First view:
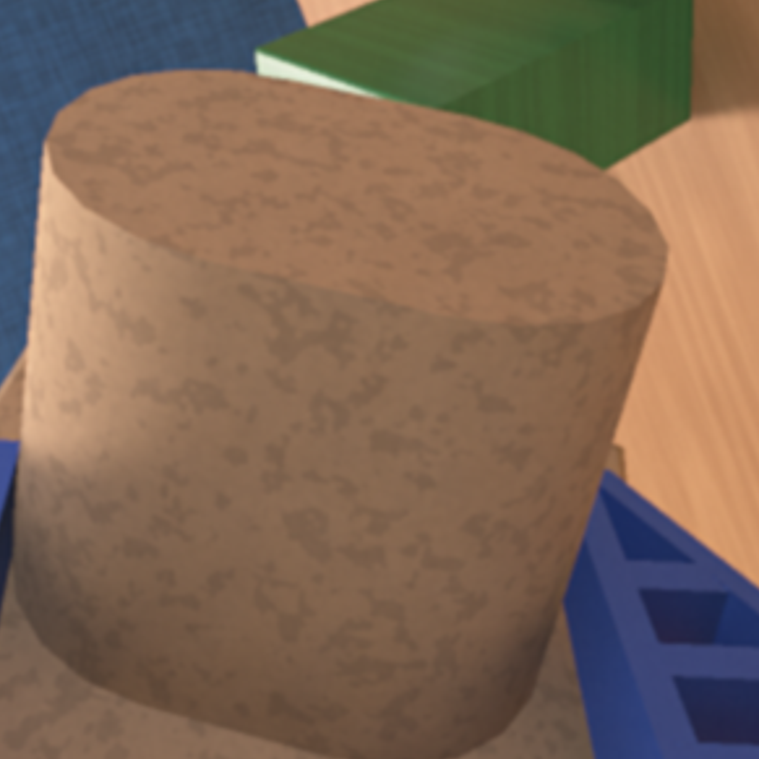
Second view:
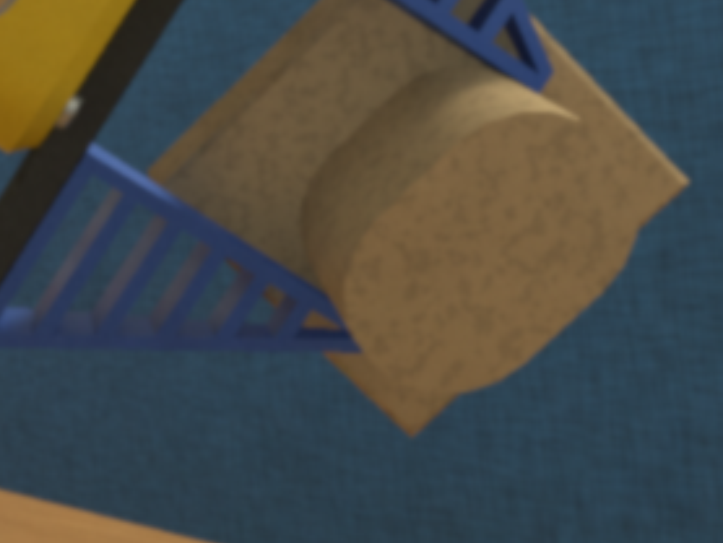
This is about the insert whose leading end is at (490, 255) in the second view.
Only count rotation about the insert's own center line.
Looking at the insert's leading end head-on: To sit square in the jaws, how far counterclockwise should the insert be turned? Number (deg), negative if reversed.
11
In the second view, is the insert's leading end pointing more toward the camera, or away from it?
toward
